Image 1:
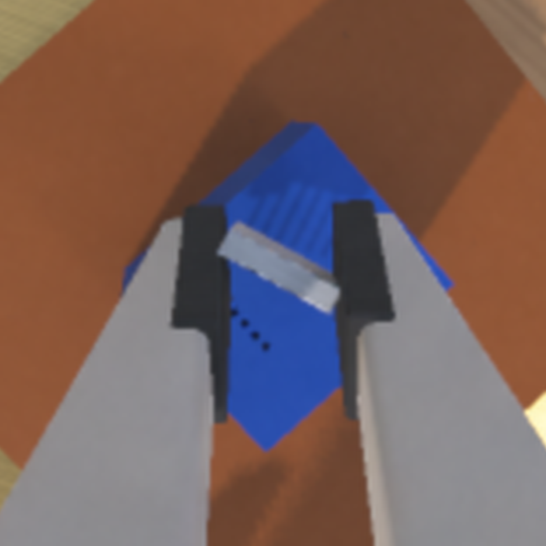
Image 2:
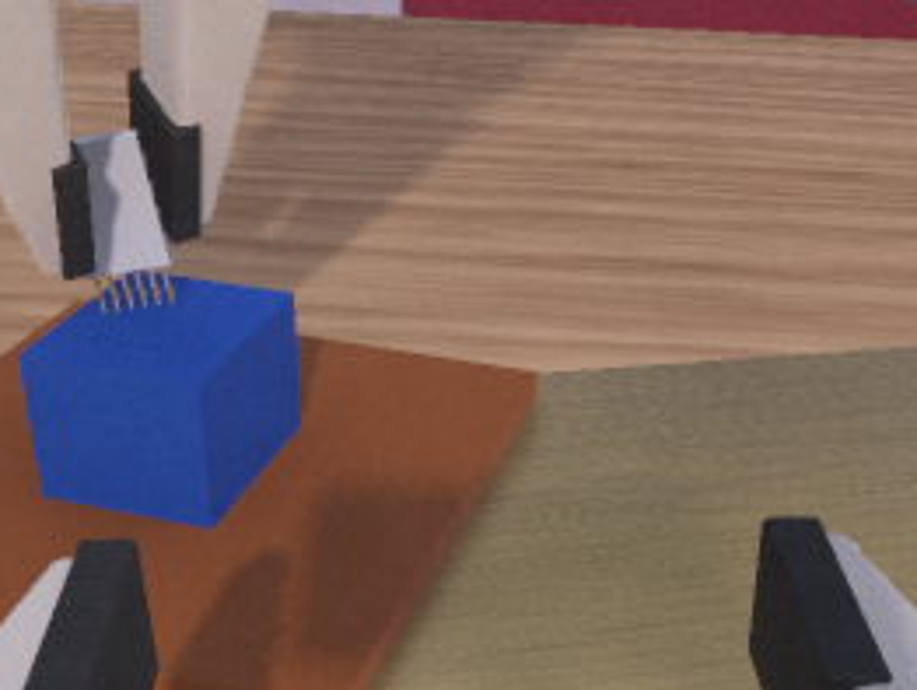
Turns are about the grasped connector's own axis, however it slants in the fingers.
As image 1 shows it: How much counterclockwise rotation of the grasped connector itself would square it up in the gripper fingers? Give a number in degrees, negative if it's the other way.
31
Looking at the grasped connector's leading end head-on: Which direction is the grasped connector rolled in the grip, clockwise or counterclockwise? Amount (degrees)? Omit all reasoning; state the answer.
Counterclockwise, 31°
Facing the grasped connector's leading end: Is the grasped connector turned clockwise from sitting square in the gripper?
No
